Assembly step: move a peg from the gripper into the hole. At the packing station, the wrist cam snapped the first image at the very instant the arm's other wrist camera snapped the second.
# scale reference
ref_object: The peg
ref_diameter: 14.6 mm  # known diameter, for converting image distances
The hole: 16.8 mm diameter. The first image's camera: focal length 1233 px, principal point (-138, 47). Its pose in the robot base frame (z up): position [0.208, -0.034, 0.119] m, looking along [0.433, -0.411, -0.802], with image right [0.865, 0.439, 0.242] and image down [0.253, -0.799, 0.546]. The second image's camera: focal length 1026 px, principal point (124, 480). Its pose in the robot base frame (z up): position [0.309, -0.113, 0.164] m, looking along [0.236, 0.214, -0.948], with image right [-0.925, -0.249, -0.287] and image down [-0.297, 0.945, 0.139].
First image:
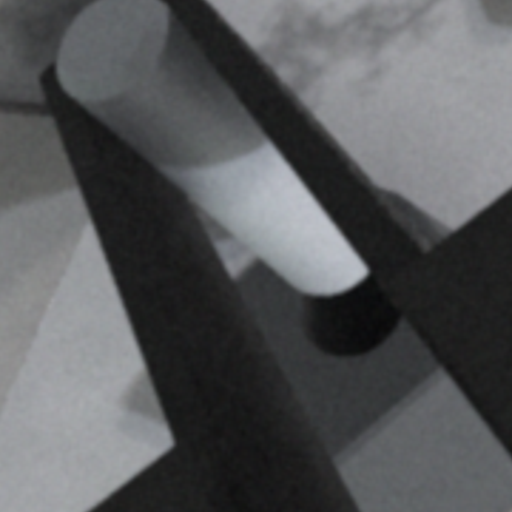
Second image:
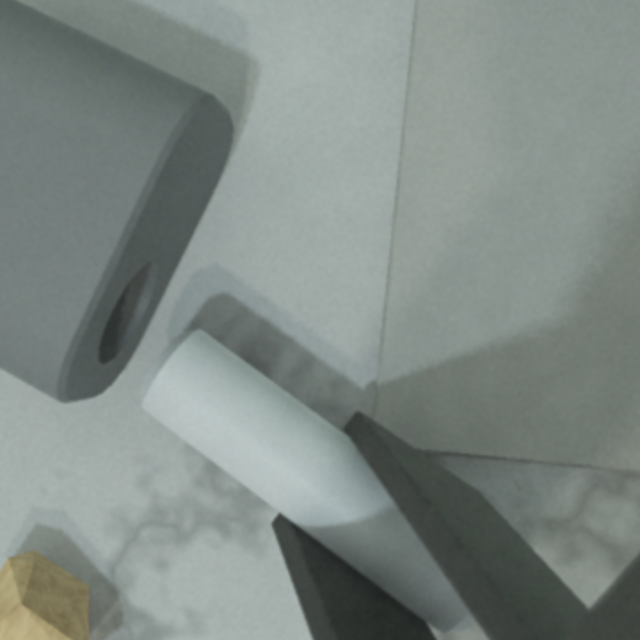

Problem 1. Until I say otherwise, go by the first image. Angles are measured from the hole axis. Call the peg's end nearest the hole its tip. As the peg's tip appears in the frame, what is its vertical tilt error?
Tip tilted down
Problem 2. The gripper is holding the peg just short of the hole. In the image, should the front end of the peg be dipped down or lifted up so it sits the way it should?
up
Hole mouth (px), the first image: (349, 298)
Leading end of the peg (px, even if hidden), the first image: (333, 250)
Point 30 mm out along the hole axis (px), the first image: (219, 225)
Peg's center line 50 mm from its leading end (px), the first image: (137, 69)
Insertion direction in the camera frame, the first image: [0.75, 0.41, 0.51]
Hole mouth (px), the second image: (128, 313)
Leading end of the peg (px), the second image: (162, 362)
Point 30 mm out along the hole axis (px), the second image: (307, 410)
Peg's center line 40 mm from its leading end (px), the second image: (382, 525)
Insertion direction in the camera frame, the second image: [-0.85, -0.49, 0.19]
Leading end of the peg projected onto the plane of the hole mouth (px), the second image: (119, 339)
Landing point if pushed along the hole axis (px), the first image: (363, 268)
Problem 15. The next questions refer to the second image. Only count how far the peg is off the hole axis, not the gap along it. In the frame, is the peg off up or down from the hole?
down
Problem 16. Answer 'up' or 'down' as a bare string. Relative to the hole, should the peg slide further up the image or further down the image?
up
